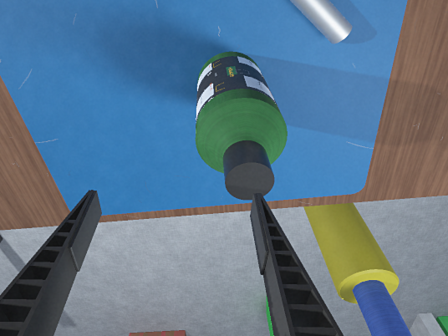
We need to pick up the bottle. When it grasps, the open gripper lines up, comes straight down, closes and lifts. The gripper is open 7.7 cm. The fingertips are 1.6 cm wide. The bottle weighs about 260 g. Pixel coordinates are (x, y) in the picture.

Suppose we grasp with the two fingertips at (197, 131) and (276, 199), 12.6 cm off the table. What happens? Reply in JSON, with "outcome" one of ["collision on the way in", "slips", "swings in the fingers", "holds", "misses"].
{"outcome": "holds"}
